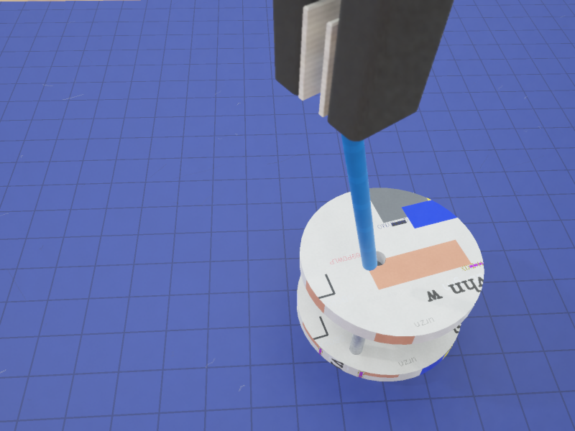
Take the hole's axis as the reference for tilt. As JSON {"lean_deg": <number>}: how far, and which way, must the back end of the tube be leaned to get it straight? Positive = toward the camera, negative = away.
{"lean_deg": -12.6}

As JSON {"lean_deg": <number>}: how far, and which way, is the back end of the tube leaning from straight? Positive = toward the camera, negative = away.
{"lean_deg": 12.6}

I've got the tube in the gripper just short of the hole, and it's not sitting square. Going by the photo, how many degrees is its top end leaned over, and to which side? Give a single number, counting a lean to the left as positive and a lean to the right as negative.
8.7°

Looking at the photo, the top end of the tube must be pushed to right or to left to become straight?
right

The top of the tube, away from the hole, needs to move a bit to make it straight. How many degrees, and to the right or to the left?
8.7° to the right

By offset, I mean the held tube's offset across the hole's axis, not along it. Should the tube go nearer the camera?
No

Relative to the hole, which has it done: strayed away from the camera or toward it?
toward

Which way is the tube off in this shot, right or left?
It's off to the left.

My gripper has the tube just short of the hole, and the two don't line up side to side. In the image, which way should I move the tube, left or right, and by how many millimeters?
Right, 1.9 mm
